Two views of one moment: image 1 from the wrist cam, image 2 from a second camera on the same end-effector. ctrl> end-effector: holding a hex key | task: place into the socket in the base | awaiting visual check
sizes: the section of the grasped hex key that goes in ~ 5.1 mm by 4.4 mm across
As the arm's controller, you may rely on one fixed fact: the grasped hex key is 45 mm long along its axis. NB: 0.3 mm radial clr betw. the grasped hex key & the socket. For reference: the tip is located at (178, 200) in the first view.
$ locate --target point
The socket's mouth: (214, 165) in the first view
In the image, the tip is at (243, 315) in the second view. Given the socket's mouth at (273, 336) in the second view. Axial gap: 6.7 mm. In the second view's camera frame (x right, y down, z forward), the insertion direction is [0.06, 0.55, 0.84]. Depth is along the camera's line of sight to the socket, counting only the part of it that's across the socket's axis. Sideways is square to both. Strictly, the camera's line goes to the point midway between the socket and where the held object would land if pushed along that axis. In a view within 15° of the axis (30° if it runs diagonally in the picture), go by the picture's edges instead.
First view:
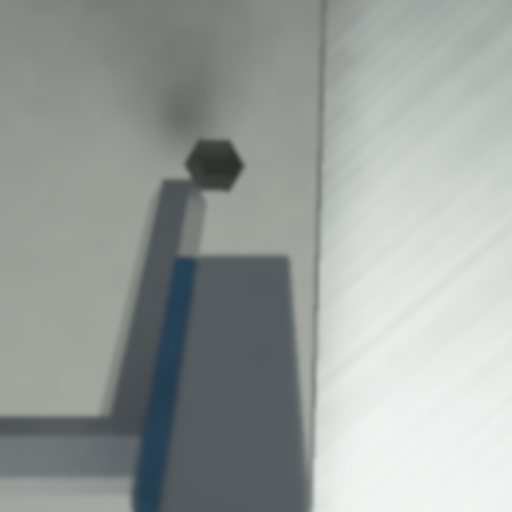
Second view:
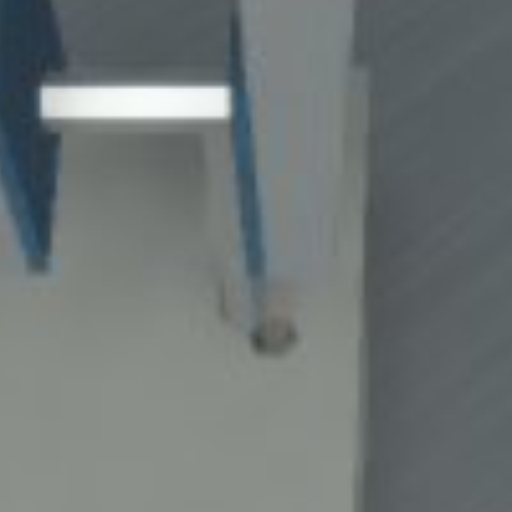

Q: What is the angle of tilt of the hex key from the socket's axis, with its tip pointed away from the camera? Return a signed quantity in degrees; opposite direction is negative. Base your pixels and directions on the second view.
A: 6
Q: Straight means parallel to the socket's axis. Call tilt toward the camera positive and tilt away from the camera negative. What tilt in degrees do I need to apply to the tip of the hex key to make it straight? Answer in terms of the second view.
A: +6°
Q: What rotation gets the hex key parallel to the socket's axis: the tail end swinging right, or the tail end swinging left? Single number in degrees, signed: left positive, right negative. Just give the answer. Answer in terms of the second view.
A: 1
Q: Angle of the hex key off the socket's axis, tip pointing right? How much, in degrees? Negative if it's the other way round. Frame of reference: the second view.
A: -1
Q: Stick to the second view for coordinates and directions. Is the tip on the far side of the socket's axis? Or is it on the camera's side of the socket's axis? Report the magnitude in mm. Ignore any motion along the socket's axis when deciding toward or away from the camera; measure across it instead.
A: 0.9 mm to the camera's side
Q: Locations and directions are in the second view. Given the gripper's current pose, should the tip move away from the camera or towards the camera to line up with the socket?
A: Away
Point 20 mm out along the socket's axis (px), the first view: (189, 230)
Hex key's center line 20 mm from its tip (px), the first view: (159, 299)
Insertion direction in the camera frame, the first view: [0.04, -0.33, 0.94]
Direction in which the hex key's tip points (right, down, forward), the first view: [0.00, -0.43, 0.90]
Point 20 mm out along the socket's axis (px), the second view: (257, 234)
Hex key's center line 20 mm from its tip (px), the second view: (232, 226)
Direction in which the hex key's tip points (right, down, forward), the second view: [0.02, 0.46, 0.89]
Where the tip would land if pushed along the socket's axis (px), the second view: (249, 347)
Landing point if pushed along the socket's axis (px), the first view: (187, 179)
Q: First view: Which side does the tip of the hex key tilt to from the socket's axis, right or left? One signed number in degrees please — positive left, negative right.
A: 5
